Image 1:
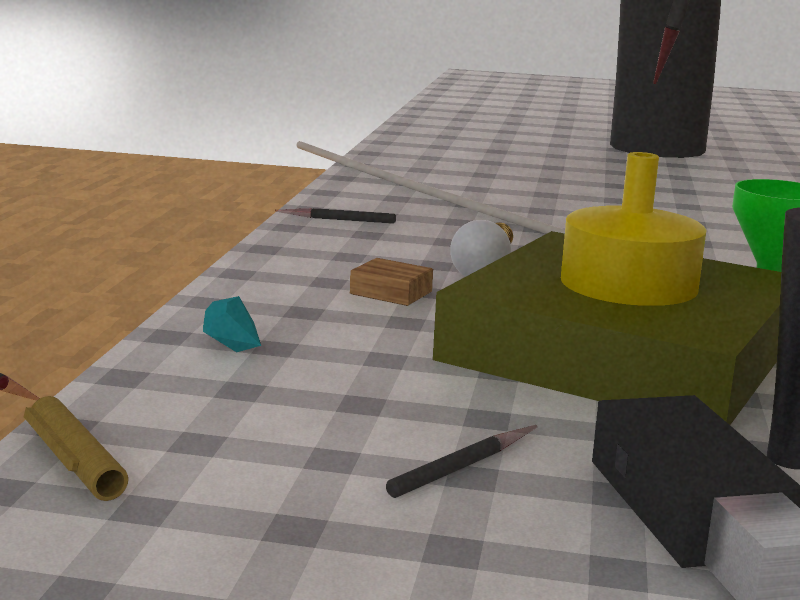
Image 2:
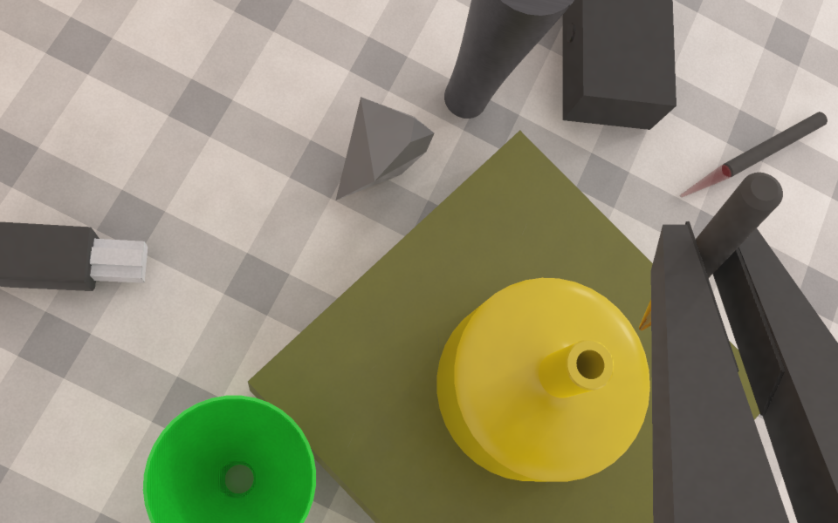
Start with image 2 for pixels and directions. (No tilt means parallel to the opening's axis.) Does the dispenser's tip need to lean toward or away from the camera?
It needs to lean toward the camera.

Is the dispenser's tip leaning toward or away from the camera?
It's leaning away from the camera.

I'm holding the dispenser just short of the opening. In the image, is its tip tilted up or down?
Down

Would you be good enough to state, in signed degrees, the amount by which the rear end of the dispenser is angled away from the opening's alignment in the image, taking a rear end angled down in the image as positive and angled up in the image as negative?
-9°

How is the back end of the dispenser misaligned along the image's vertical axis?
Tilted up

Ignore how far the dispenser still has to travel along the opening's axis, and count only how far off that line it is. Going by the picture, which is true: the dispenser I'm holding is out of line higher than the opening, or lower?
higher

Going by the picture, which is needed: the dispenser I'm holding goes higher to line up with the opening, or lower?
lower

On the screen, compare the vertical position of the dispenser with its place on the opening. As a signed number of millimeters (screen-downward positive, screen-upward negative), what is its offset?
-3.6 mm

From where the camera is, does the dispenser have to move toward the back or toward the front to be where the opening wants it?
front
